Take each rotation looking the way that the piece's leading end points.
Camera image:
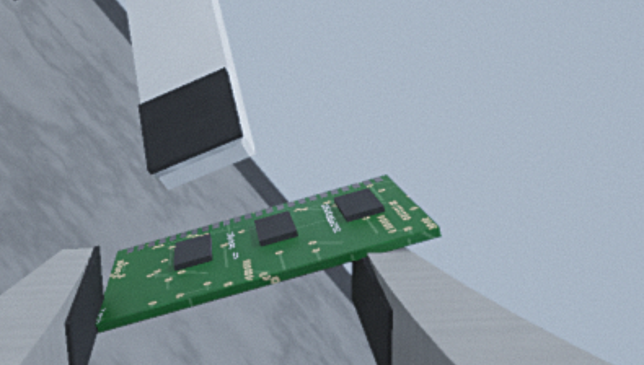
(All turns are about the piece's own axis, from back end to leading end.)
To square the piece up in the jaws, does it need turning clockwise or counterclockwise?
Clockwise
